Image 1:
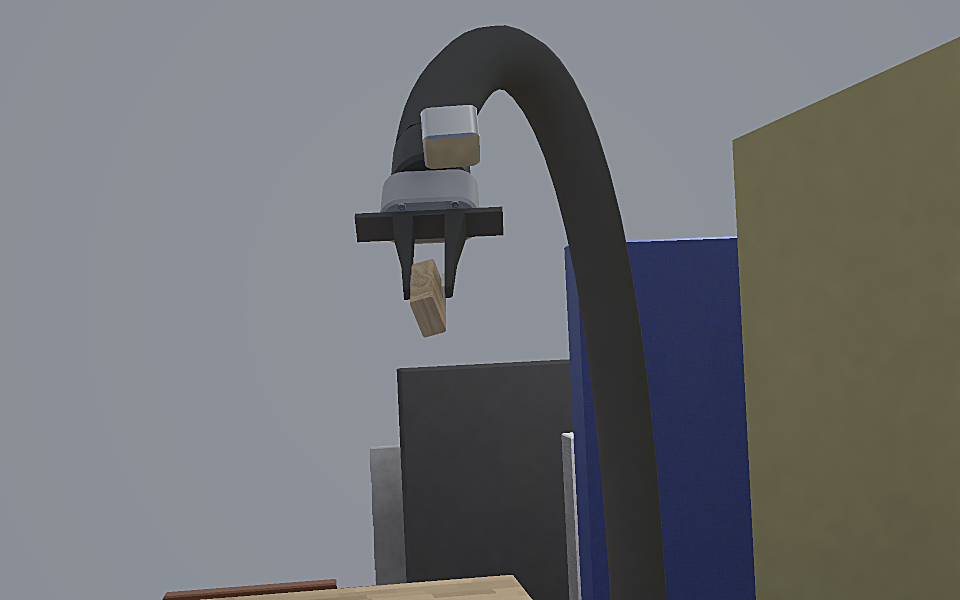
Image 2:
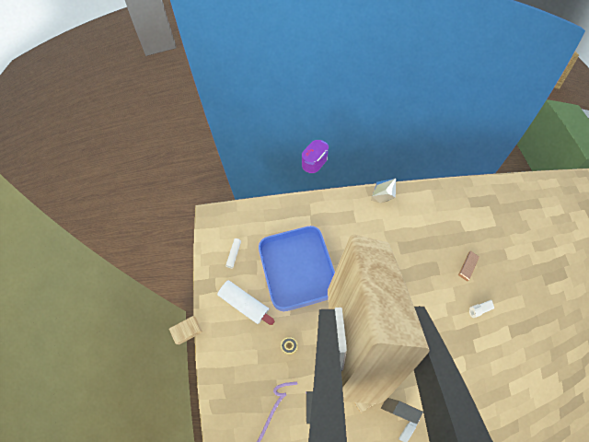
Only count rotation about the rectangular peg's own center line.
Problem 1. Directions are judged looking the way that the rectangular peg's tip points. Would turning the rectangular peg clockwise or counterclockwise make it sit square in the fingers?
counterclockwise
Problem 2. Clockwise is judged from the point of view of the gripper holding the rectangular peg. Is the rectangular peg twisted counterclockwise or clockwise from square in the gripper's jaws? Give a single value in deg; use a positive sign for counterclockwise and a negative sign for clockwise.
-15.0
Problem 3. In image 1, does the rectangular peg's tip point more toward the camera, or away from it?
toward
